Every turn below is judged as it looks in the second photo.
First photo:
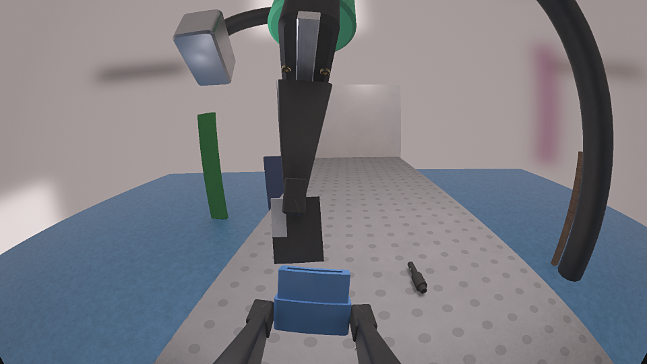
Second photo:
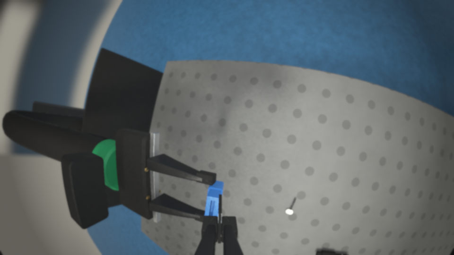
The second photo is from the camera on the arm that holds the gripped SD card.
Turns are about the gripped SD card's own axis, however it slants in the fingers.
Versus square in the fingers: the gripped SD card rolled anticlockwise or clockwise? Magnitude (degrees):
0°
